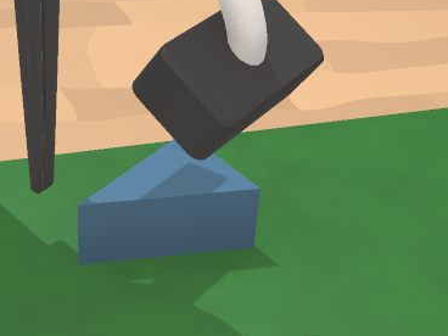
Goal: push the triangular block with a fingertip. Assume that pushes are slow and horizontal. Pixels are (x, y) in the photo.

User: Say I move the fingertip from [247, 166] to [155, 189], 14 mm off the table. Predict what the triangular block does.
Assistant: It slides, and turns counterclockwise by about 30° (seen from above).
